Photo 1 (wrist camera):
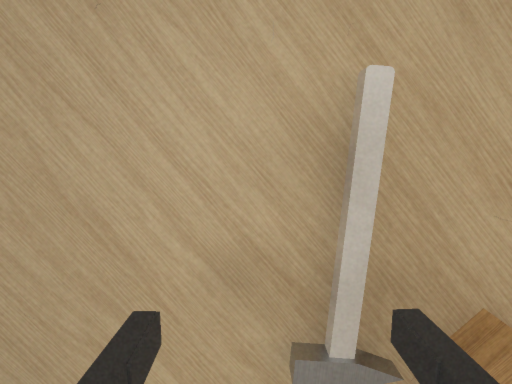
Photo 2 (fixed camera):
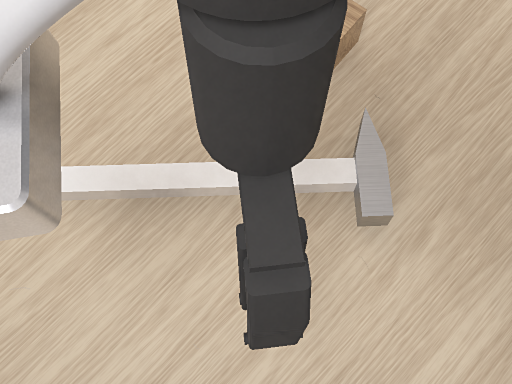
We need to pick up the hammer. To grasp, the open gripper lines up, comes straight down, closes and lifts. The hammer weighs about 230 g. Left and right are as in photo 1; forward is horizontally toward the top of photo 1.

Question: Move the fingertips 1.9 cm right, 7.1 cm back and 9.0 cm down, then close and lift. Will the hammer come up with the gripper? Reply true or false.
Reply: true

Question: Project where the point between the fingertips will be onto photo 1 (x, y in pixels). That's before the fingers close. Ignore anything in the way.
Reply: (292, 346)

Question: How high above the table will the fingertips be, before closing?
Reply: 1.0 cm

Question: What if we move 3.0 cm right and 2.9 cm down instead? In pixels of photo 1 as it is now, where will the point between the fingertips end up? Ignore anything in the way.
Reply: (332, 293)

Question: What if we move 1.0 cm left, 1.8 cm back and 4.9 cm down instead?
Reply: (252, 307)
